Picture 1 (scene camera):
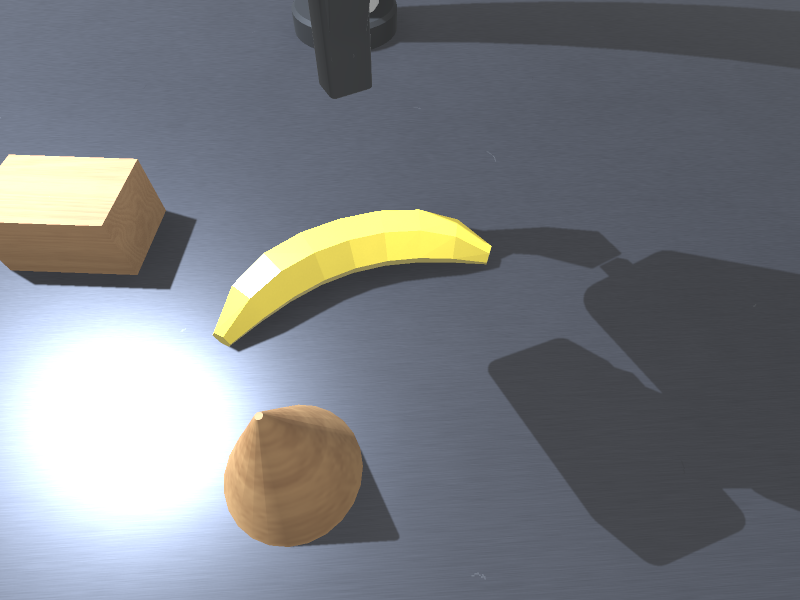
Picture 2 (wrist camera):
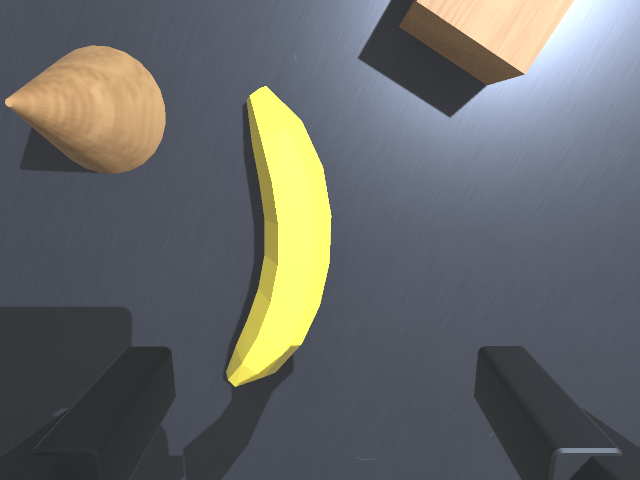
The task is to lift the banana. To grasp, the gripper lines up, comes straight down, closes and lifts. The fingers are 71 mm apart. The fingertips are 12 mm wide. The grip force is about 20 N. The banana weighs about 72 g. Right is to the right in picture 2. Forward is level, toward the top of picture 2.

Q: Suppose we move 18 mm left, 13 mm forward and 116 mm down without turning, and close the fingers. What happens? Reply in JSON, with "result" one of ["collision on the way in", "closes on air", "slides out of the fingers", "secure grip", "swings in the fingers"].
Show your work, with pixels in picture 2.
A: Open fingertips: (214, 221) and (358, 221)
Their height above the table: 6 mm
Way in: clear.
The fingers overlap it by 21 mm from their tips.
Width at the pads: 31 mm
Once gripped, the pads press on it about 5° from head-on.
Weight: about 72 g
Center of mass: (284, 256), 19 mm horizontally from the middle of where it's gripped
The pads can hold that.
Answer: {"result": "secure grip"}

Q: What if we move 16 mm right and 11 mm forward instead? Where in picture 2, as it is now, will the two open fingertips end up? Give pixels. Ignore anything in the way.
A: (241, 329) and (551, 329)

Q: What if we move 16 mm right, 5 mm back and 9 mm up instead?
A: (237, 416) and (562, 416)
